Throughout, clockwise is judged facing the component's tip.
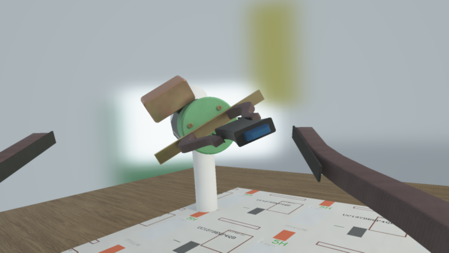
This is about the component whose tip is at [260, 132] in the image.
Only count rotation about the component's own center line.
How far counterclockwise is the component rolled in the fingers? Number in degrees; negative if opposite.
-10
